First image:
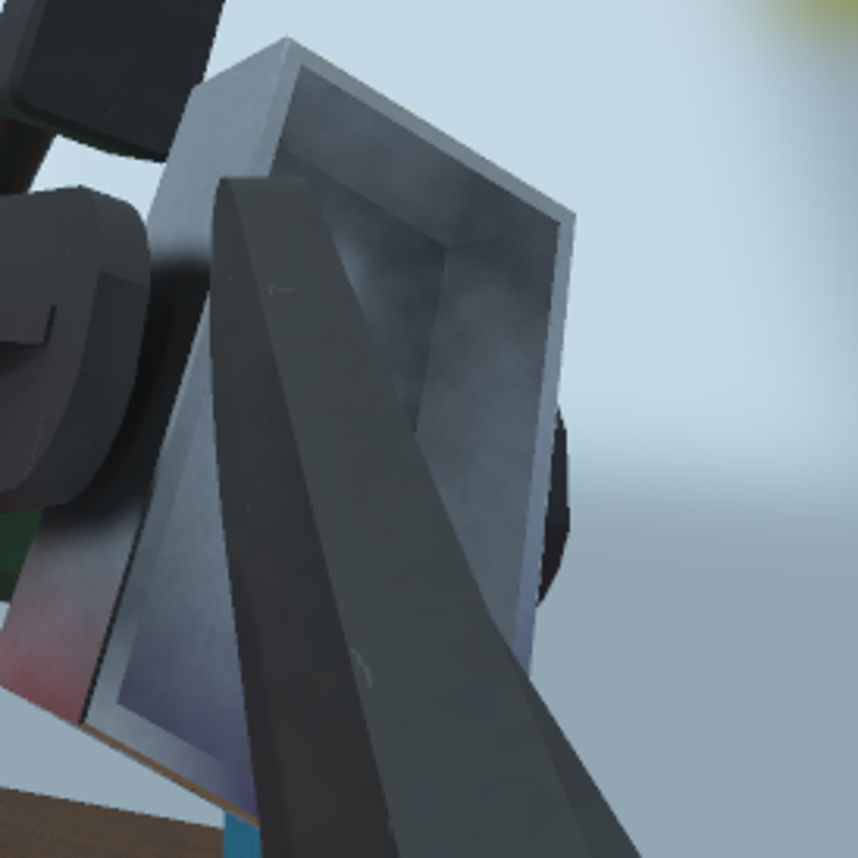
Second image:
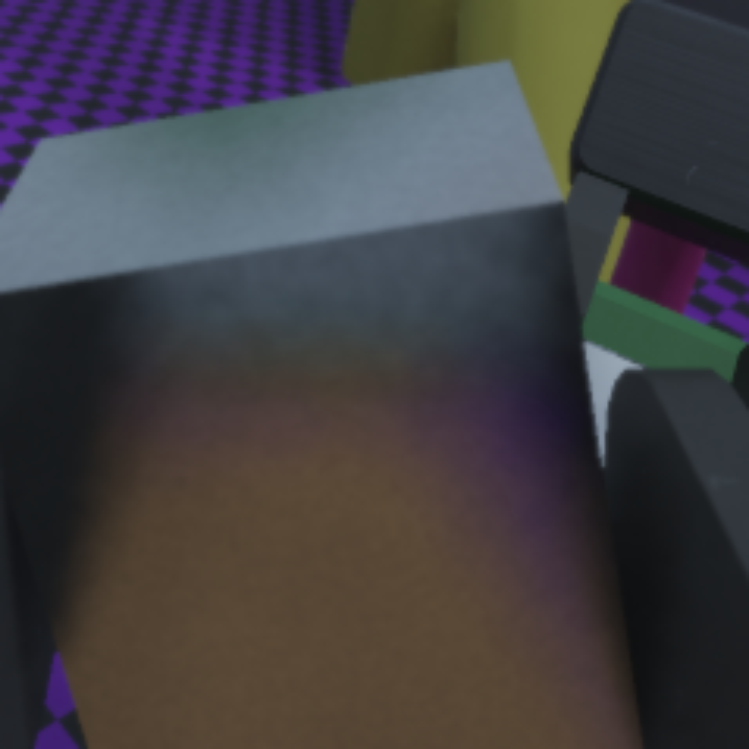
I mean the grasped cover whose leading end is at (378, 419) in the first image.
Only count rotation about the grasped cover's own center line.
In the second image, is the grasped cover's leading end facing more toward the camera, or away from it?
Away
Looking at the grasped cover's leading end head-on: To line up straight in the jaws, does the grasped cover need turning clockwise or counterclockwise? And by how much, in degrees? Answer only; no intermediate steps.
10° counterclockwise
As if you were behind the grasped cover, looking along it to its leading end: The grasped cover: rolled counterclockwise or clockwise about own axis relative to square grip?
Counterclockwise
